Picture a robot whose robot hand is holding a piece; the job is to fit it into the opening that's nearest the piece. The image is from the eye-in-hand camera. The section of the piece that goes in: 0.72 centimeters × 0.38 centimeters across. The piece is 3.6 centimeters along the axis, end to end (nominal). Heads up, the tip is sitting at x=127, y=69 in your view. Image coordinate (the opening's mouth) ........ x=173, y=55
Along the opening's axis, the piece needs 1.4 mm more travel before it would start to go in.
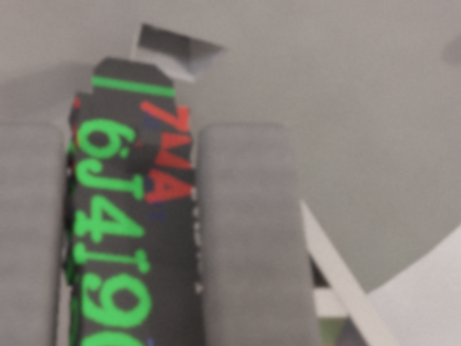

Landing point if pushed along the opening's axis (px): x=127, y=57
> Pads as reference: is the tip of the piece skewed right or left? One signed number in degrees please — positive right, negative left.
-2
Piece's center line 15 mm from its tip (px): x=131, y=212
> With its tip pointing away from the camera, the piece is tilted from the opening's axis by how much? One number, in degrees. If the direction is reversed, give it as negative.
0
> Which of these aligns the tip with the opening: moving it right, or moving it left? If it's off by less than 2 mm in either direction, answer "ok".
Right
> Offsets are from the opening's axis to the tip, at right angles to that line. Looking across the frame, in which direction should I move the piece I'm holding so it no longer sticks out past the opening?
To the right.
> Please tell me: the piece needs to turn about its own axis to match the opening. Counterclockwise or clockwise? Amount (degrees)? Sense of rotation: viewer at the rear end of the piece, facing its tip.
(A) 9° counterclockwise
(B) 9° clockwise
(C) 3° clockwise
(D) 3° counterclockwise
B
